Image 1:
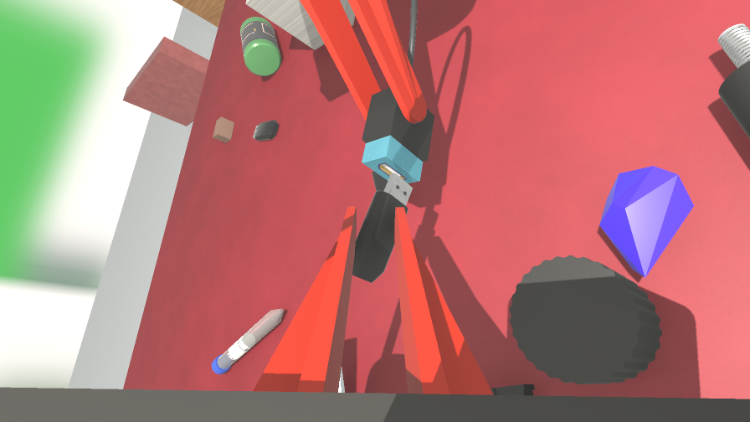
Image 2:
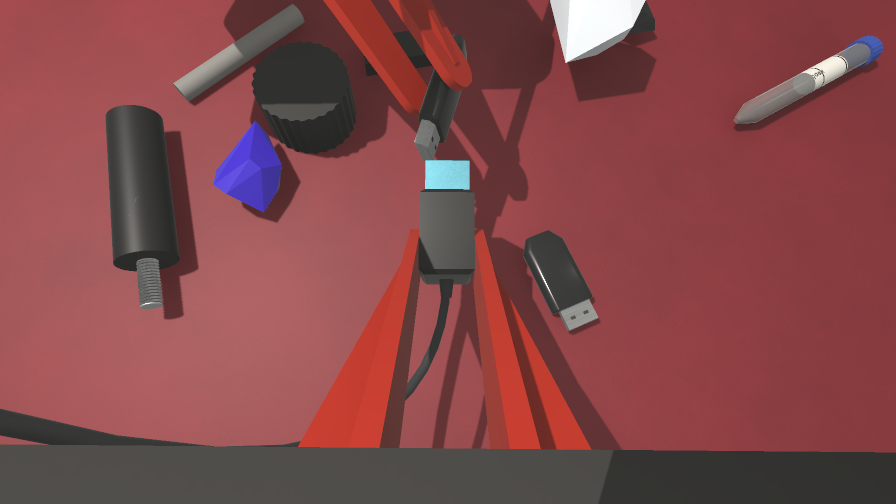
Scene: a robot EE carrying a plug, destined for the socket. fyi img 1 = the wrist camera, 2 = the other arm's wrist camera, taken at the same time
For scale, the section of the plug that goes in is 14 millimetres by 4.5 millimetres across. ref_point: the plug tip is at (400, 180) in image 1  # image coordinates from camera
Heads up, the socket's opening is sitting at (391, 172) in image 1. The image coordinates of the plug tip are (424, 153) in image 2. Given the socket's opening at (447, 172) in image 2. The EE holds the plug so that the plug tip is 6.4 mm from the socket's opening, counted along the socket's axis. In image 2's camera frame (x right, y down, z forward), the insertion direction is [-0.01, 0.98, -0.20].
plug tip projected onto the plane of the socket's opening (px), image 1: (403, 166)
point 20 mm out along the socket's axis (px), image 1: (383, 213)
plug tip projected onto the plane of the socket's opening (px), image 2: (424, 170)

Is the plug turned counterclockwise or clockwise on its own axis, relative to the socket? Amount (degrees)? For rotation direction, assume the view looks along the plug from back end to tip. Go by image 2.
clockwise, 9.4°

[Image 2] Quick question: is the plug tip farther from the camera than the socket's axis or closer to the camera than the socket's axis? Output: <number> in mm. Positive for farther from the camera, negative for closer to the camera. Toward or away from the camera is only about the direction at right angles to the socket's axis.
-1.6
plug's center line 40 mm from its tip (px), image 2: (456, 54)
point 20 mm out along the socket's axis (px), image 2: (448, 119)
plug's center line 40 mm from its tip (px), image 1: (364, 270)

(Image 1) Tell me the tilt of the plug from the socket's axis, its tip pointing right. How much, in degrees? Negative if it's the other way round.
11.2

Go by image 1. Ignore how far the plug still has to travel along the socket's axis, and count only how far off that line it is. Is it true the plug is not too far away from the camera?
Yes

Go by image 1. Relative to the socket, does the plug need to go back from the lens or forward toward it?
Back from the lens, 6.9 mm.
